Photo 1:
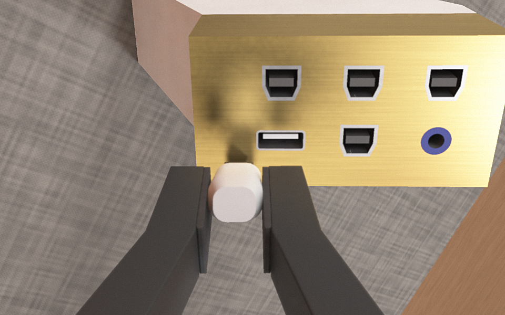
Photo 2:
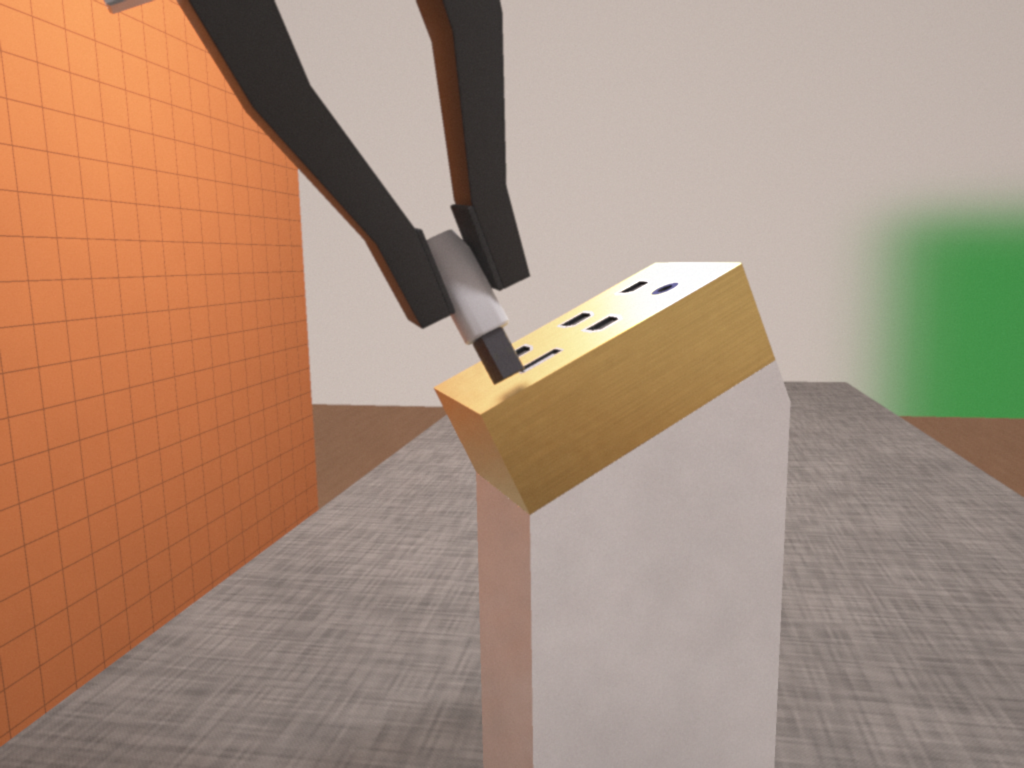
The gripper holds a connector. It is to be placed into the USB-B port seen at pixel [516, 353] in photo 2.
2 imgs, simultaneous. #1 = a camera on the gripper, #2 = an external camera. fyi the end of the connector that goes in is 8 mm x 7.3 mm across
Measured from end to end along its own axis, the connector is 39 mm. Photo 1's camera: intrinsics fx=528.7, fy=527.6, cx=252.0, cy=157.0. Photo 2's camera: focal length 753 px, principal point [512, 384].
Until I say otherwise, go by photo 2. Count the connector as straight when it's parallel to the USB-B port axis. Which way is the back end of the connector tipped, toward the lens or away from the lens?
Away from the lens

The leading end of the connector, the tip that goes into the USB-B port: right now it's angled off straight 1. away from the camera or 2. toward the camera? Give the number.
2

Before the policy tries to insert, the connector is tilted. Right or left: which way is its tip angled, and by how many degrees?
Right, 3 degrees

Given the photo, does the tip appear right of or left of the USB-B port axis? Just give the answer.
Left

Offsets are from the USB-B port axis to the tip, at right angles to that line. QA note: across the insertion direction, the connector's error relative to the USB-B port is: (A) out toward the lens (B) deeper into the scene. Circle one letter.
A

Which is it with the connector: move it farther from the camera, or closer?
Move it farther from the camera, 28 mm.
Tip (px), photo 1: [239, 174]
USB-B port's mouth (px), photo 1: [281, 83]
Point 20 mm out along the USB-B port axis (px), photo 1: [283, 109]
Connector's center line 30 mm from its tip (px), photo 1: [235, 195]
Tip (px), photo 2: [510, 376]
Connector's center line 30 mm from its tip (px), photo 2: [454, 270]
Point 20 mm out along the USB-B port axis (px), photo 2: [487, 291]
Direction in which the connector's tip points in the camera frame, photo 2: [0.47, 0.88, -0.02]
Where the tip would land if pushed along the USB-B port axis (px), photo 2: [515, 386]
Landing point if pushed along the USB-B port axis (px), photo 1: [239, 169]

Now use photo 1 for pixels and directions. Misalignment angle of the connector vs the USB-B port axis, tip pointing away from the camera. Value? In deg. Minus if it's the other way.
19

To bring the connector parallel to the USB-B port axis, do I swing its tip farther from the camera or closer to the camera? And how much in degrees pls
Closer, 19 degrees
